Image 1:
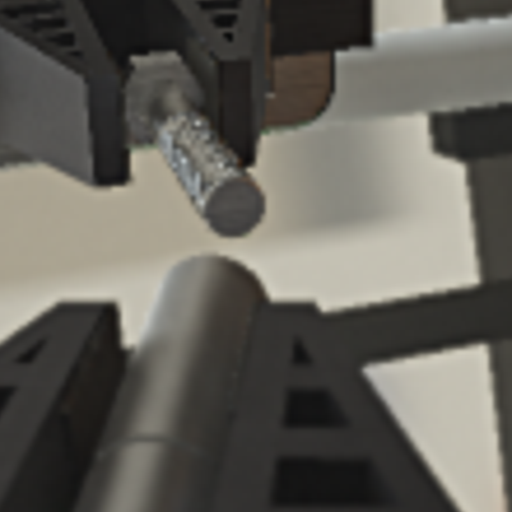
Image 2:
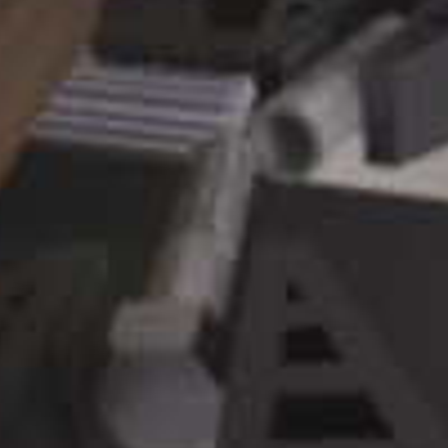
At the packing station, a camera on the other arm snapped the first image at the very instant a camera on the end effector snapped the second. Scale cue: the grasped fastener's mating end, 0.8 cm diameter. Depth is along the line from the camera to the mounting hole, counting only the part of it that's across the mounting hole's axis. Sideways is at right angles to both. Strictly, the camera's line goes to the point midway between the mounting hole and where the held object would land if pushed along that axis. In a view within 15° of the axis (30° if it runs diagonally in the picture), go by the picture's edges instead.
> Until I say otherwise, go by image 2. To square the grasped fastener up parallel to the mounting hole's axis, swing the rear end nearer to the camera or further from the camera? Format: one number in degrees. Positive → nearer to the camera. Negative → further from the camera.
-16
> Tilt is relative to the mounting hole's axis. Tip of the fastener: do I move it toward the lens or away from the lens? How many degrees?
Toward the lens, 16°
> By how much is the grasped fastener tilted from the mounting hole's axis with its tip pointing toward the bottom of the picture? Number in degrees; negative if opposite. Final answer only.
-14
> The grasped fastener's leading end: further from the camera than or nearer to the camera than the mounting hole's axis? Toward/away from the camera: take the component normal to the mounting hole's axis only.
Nearer
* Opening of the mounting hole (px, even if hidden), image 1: (212, 306)
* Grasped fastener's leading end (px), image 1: (234, 209)
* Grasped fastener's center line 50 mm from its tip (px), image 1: (156, 94)
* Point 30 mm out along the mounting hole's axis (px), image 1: (244, 199)
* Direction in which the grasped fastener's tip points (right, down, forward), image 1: [0.36, 0.43, -0.83]
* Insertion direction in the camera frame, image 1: [0.00, 0.46, -0.89]
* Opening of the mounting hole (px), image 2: (283, 143)
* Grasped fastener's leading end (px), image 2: (223, 161)
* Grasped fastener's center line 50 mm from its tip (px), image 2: (162, 388)
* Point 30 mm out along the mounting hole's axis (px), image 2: (179, 235)
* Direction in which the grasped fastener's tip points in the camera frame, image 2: [-0.02, -0.45, 0.89]
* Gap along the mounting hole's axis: 16.9 mm
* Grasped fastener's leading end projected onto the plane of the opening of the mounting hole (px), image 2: (278, 115)
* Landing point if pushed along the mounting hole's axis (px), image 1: (215, 271)
